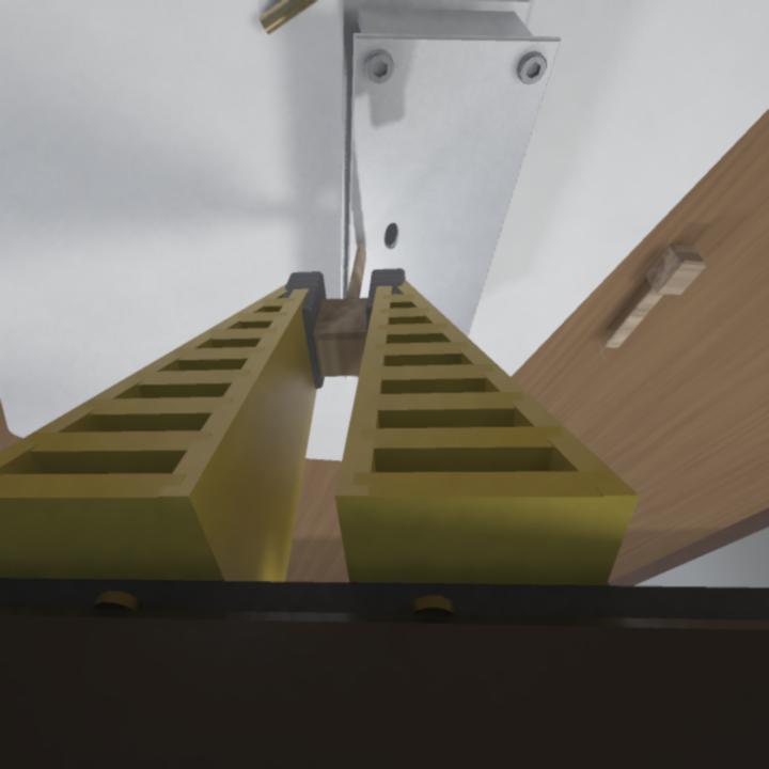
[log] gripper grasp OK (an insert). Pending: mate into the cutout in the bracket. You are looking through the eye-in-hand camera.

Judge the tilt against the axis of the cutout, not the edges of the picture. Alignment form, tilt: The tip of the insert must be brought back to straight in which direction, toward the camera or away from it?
The tip must be brought back 18.8° toward the camera.
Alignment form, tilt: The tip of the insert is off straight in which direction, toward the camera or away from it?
The tip is off straight by 18.8° away from the camera.
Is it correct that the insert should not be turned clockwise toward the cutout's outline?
No
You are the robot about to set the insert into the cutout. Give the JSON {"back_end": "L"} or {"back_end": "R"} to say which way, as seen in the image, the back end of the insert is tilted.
{"back_end": "L"}
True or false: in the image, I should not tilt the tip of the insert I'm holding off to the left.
False
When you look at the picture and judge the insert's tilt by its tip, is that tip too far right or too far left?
The tip is too far right.
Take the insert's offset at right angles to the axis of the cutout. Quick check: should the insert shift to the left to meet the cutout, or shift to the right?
It should shift to the right.
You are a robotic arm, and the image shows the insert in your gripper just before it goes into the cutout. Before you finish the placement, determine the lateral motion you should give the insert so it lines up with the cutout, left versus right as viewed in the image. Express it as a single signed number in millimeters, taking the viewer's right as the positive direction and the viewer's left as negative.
+9.7 mm
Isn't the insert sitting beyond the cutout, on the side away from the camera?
Yes
